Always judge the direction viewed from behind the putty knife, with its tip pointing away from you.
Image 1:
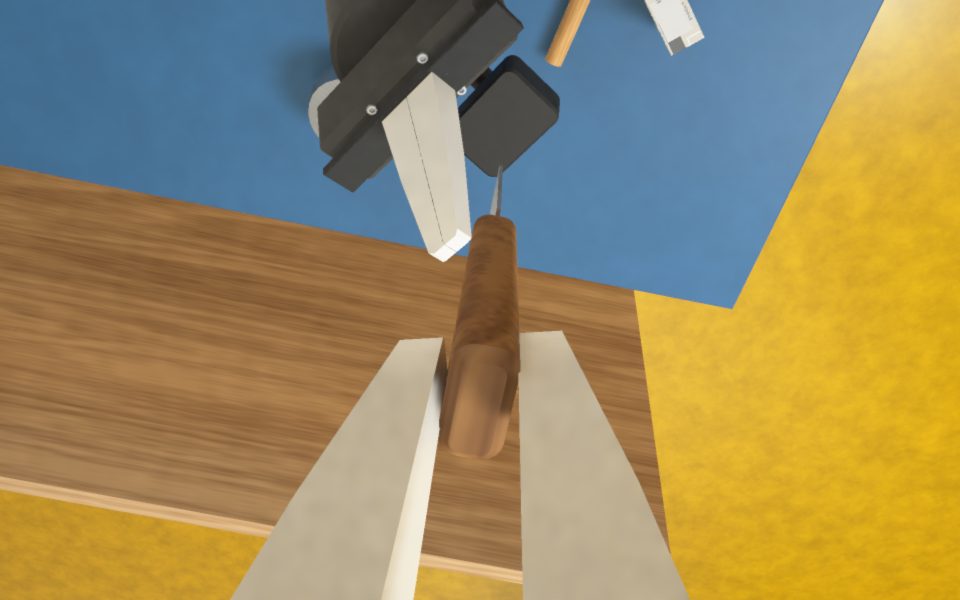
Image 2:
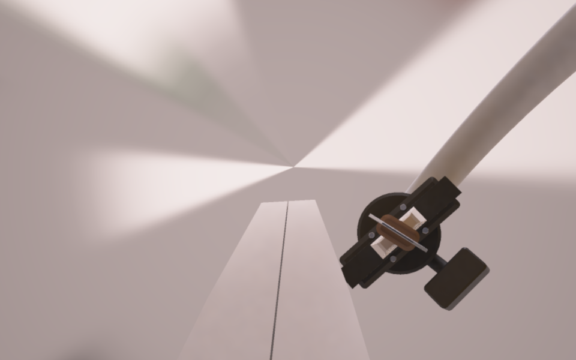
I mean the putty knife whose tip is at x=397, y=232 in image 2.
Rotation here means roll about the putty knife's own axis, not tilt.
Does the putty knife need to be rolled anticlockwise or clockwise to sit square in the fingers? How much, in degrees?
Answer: Anticlockwise, 15°
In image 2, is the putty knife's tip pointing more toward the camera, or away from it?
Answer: Toward
